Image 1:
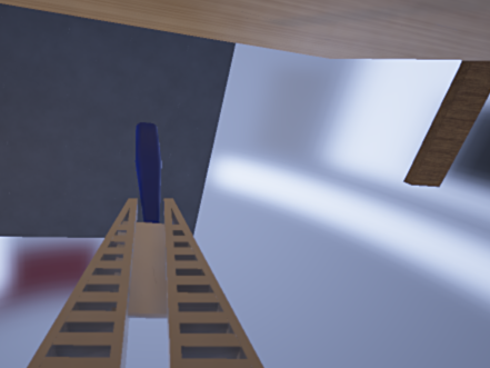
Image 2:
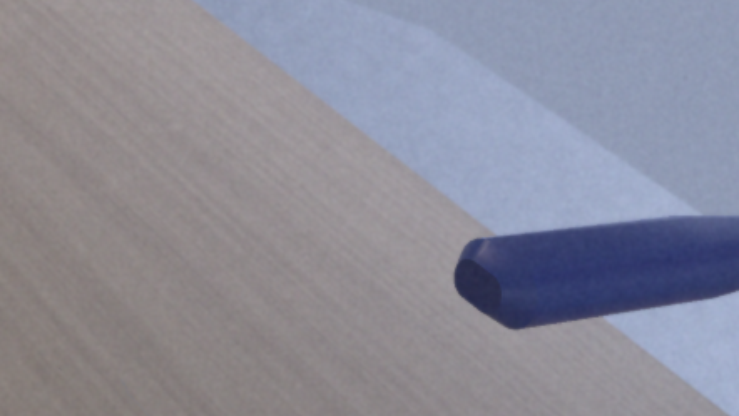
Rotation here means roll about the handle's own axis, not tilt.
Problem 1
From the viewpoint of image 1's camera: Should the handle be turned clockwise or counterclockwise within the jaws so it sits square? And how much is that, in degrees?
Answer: 9 degrees counterclockwise
